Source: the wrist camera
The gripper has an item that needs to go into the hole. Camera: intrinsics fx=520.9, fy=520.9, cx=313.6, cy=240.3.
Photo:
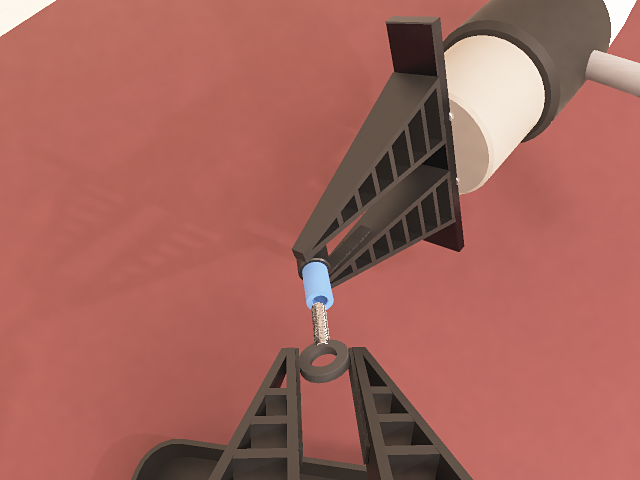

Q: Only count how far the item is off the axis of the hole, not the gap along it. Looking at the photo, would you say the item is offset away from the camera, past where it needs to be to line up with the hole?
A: No
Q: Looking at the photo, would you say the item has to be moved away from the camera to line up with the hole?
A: Yes
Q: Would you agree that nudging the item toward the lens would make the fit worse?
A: Yes
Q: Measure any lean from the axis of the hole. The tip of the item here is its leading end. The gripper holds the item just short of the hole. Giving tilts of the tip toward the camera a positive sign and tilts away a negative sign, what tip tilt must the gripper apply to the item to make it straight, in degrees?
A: +11°
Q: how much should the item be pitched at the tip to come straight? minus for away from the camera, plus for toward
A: +11°
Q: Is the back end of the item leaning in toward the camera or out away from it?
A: toward
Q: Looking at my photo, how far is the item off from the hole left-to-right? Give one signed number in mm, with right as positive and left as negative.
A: -0.9 mm
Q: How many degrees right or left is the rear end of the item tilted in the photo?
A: 2° left.
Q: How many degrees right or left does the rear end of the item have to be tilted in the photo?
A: 2° right.
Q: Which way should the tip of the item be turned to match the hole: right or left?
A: Left
